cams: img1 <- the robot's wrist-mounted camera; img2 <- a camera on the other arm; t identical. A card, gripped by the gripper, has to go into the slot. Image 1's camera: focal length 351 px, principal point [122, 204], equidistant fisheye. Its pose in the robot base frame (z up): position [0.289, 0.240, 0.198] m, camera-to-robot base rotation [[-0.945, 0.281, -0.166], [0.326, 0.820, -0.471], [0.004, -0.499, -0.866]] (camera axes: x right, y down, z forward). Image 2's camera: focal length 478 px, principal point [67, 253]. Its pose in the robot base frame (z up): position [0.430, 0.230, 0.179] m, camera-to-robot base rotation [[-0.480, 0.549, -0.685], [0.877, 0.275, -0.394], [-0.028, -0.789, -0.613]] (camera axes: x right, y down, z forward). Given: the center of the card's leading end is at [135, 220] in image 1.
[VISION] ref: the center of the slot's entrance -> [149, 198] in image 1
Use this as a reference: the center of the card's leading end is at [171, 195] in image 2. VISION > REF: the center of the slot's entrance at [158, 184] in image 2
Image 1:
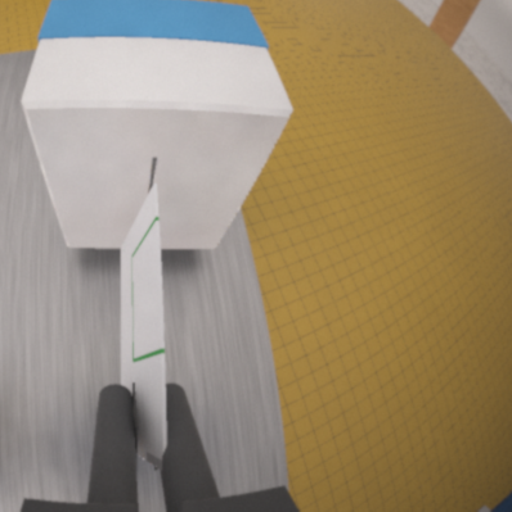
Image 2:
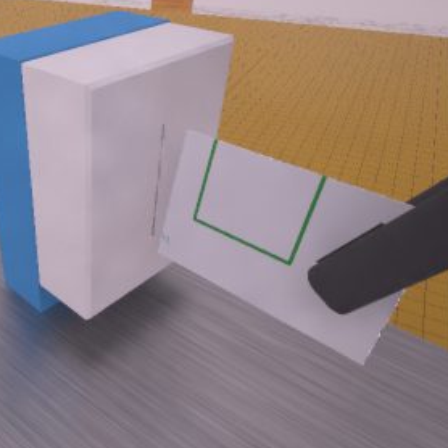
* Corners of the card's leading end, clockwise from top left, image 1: [152, 185], [155, 185], [123, 246], [121, 246]
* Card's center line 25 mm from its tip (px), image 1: [136, 282]
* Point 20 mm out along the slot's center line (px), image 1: [150, 243]
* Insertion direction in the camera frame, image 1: [0.01, -0.87, 0.50]
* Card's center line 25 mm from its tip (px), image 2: [224, 218]
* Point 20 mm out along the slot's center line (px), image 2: [196, 202]
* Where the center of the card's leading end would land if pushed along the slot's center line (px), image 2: [149, 184]
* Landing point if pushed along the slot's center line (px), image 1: [135, 195]

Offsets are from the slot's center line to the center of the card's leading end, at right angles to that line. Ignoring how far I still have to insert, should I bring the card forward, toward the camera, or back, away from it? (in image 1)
I should bring it back.

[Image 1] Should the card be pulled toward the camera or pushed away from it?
pushed

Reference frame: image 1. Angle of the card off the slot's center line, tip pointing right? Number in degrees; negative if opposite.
-0.8

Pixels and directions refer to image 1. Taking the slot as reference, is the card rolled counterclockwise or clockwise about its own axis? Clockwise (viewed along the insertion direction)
Clockwise

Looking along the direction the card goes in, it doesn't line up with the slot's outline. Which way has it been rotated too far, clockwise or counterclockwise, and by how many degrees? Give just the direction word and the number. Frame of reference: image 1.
clockwise 11.4

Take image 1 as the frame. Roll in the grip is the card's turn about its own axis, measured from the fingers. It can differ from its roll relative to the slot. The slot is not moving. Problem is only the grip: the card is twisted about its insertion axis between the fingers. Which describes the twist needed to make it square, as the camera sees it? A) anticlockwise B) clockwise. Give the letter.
A

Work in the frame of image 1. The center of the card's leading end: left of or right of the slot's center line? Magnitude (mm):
6 mm left

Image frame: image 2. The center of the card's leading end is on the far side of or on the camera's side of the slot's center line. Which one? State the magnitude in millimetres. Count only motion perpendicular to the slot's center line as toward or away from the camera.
6 mm to the camera's side

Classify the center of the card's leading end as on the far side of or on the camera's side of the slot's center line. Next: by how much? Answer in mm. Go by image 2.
6 mm to the camera's side
